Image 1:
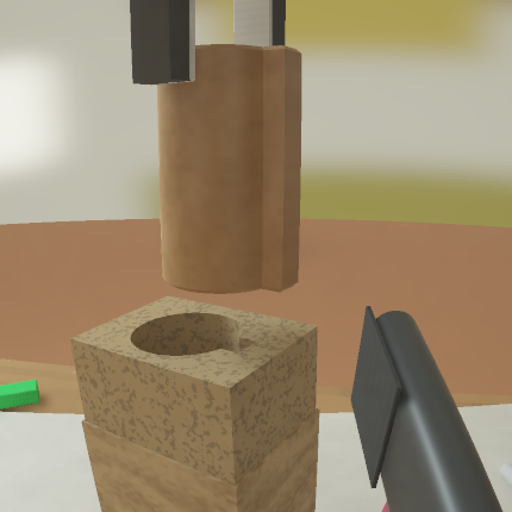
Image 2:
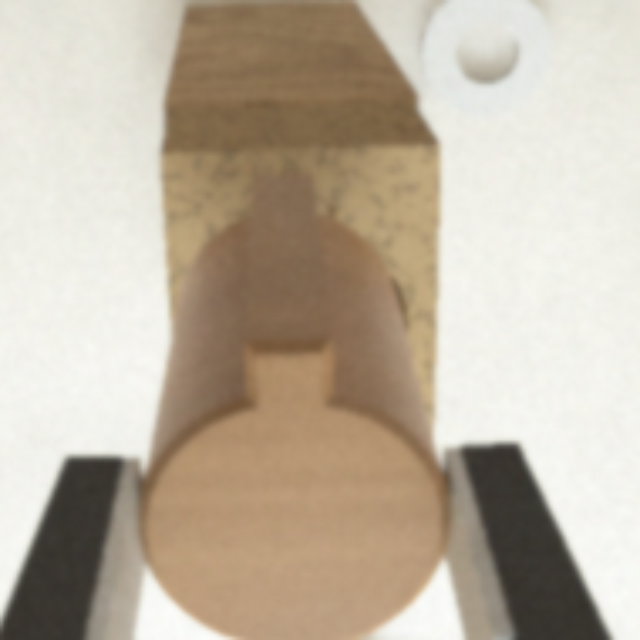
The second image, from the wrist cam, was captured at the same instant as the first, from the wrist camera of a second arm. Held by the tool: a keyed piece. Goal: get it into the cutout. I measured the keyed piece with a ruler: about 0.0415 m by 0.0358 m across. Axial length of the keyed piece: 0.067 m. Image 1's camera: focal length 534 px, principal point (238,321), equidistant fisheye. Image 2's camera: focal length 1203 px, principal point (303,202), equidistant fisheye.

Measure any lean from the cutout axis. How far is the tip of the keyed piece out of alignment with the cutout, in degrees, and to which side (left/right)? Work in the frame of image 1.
2 degrees, left
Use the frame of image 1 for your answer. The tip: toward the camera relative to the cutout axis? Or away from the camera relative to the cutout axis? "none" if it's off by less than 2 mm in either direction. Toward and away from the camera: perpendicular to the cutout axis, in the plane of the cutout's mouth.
Toward
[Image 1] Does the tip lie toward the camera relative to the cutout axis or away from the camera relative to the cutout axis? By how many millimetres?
Toward, 4 mm
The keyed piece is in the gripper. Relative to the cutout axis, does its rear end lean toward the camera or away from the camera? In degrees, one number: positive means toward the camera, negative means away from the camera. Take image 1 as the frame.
-1
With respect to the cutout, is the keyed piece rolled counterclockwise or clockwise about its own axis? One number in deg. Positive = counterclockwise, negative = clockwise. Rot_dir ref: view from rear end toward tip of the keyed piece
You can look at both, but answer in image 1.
0
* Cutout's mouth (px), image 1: (186,332)
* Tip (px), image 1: (221,277)
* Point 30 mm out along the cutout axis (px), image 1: (179,240)
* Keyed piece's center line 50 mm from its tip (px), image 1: (220,110)
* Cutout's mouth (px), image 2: (310,329)
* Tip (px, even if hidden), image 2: (287,311)
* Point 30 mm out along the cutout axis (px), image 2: (322,407)
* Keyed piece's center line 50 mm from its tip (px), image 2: (292,462)
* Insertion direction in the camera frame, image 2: [-0.06, -0.31, 0.95]
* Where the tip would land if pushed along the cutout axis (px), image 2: (282,269)
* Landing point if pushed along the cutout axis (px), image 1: (224,334)
